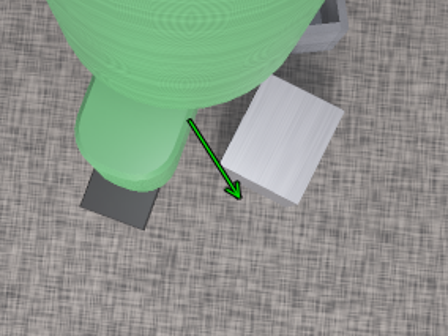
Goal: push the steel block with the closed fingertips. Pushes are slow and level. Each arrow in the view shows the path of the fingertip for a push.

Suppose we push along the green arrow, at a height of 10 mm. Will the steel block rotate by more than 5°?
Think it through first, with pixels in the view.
The push goes from [189, 120] to [238, 196].
In the view, it goes mostly down.
The center of mass is at [277, 142].
The push's line passes left of the center of mass.
Pushing down, left of the center of mass, turns it counterclockwise.
Answer: Yes.
